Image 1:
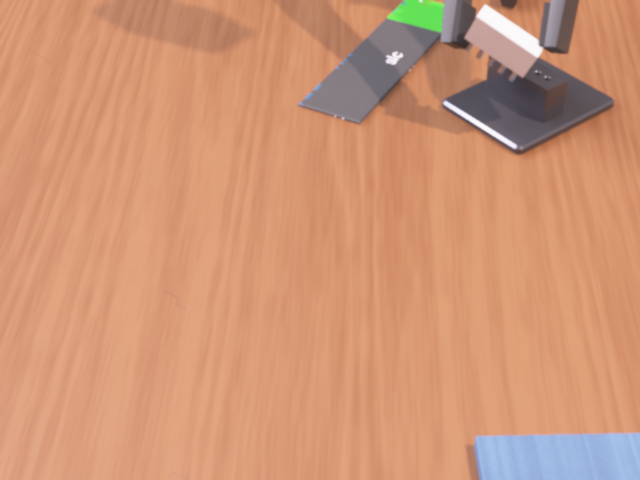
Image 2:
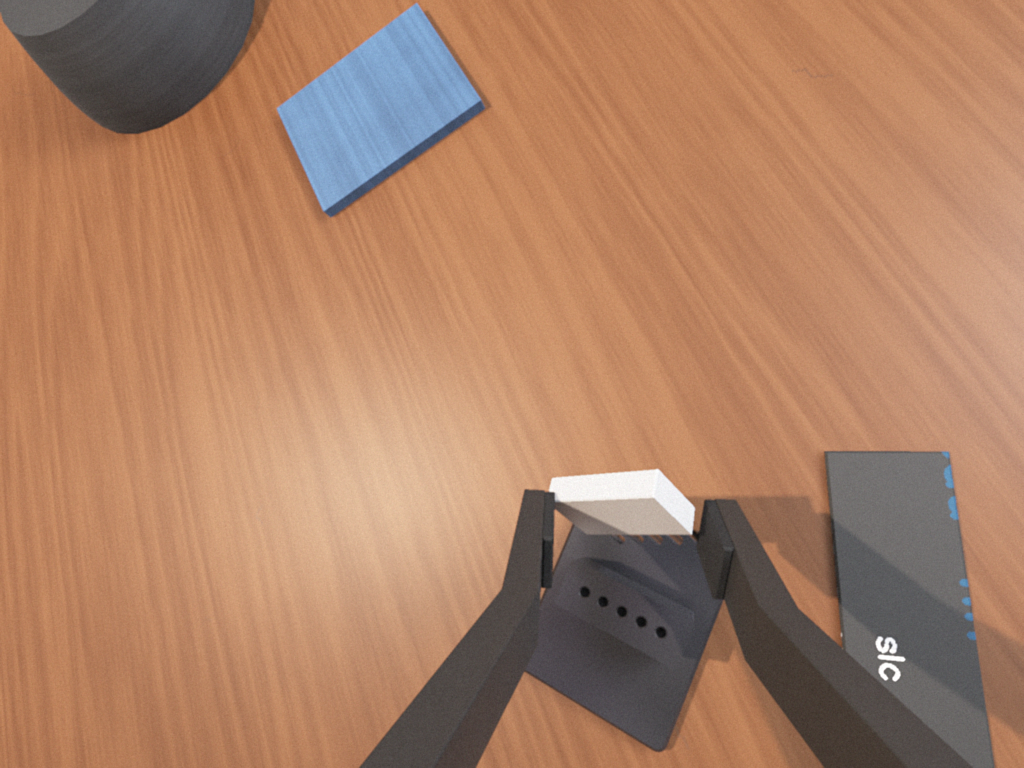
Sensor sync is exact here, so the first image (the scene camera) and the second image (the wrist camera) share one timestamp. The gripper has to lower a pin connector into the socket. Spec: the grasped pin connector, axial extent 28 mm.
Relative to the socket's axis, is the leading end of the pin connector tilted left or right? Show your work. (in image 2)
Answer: Leading end at (658, 540)
20 mm back along its center line: (616, 502)
If it were straight, that would be at (653, 543)
The difference has a component of 36.1 px left
At about 4.82 px/mm, that's 36.1 / 4.82 = 7.5 mm
Its tail end leans asin(7.5 / 20) = 22° that way, so its leading end points right
=> Right

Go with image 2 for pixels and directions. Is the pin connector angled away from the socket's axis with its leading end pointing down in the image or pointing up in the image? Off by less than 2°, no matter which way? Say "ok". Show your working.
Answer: Leading end at (658, 540)
20 mm back along its center line: (616, 502)
If it were straight, that would be at (653, 543)
The difference has a component of 40.7 px up in the image
At about 4.89 px/mm, that's 40.7 / 4.89 = 8.3 mm
Its tail end leans asin(8.3 / 20) = 25° that way, so its leading end points down in the image
=> Down

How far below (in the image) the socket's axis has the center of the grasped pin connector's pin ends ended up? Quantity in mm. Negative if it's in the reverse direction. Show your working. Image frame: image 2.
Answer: Leading end at (658, 540), socket at (621, 612)
Gap along the axis ≈ 8.2 mm
Pushed straight in, it lands at (660, 539)
Its miss has a component of 73.6 px up in the image
Scale that way ≈ 4.21 px/mm
Offset = 73.6 / 4.21 = 17.5 mm
=> -17.5

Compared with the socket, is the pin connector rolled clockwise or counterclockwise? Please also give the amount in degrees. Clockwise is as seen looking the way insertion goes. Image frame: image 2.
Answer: 20° counterclockwise
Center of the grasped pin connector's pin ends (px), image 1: (489, 64)
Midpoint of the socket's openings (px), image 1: (528, 67)
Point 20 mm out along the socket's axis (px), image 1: (534, 22)
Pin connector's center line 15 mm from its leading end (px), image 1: (501, 46)
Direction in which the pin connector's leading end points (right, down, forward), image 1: [-0.15, 0.29, 0.94]
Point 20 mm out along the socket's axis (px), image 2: (610, 625)
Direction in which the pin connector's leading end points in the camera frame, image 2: [0.61, 0.57, 0.55]
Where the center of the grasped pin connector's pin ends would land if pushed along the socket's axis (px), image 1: (487, 82)
